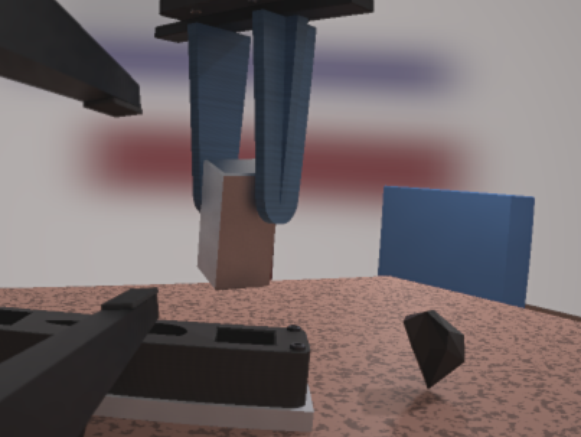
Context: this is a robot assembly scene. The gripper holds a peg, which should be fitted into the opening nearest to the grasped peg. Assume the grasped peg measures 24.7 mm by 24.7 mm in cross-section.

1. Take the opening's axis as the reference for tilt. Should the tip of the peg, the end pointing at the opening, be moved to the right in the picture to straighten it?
Yes
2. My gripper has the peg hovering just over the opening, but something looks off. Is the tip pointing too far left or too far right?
Too far left.
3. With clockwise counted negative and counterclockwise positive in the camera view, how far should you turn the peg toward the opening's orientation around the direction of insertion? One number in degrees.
-24°
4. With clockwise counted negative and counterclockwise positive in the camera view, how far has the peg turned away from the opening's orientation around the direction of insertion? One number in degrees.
+24°
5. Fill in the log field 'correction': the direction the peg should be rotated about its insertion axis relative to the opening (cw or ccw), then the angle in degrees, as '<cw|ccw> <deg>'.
cw 24
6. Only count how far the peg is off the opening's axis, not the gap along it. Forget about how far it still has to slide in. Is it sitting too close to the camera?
No
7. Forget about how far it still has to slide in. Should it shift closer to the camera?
Yes
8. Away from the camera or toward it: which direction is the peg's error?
Away from the camera.
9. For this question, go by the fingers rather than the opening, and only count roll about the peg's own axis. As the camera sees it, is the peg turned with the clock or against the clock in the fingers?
with
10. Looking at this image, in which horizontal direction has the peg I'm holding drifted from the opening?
To the left.
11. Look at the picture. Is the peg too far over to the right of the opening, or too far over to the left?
left
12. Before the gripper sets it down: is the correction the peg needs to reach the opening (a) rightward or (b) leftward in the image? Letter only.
a
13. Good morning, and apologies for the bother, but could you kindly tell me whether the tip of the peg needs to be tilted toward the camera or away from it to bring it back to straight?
Toward
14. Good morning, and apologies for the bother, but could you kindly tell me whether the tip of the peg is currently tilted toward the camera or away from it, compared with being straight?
Away
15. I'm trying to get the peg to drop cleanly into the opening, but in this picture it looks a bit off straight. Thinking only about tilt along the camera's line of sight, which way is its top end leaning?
Toward the camera
